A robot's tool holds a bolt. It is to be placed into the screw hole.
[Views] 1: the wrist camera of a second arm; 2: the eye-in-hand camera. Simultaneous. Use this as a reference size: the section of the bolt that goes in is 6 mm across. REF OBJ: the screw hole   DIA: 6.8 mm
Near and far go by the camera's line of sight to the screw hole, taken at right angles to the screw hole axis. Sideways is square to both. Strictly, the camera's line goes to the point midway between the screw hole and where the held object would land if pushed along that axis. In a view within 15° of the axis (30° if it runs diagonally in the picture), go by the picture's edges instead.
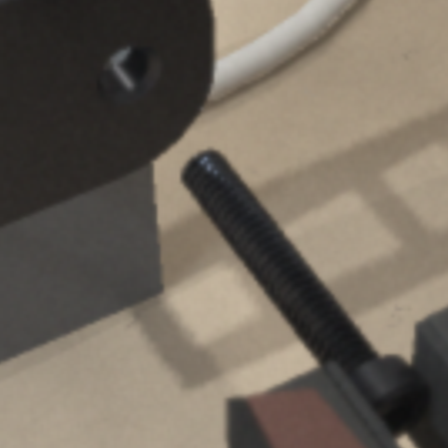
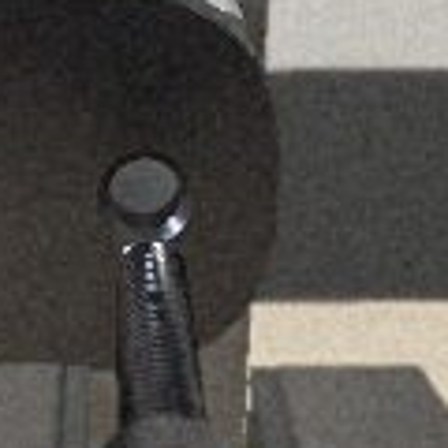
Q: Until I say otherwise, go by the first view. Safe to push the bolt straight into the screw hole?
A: Yes. It's lined up and straight, so slide it straight in.

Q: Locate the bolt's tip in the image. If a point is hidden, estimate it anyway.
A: (201, 167)

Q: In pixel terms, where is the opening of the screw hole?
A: (129, 75)

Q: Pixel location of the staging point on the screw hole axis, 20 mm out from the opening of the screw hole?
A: (205, 174)

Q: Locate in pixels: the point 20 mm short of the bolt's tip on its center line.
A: (287, 280)

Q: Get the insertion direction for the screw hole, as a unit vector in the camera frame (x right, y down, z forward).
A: [-0.45, -0.63, 0.63]

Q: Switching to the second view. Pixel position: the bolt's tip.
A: (151, 270)

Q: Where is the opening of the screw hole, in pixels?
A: (144, 199)

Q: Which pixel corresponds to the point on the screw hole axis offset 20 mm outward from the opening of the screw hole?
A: (149, 275)

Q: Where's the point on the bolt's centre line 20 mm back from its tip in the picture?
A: (158, 371)

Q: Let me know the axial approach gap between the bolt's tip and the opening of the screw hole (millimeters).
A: 18.9

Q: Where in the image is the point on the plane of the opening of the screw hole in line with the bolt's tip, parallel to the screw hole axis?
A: (146, 198)

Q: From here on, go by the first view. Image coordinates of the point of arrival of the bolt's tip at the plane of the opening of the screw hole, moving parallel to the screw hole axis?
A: (130, 75)
